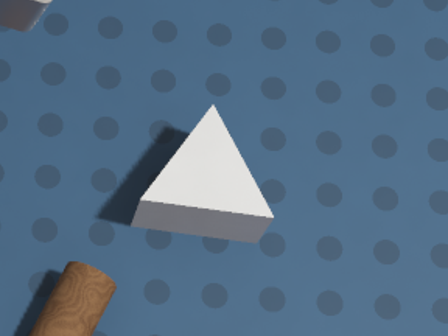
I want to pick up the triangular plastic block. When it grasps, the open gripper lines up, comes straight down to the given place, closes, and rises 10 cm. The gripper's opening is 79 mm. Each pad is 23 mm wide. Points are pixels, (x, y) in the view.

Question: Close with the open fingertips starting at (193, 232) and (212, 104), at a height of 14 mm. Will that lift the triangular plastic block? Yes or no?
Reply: Yes
